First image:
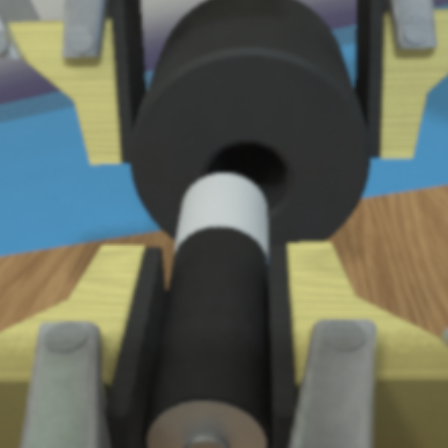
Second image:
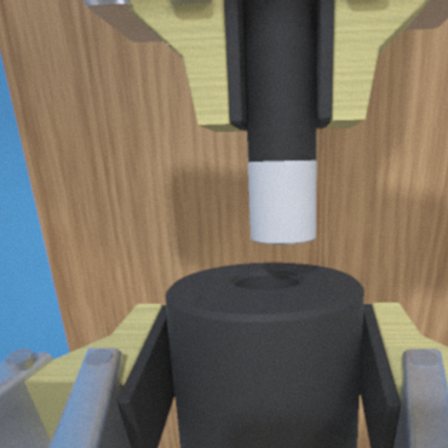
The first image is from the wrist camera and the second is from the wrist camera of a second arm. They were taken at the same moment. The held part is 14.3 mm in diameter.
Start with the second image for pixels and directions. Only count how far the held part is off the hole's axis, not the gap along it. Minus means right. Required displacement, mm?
4 mm
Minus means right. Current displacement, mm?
-4 mm
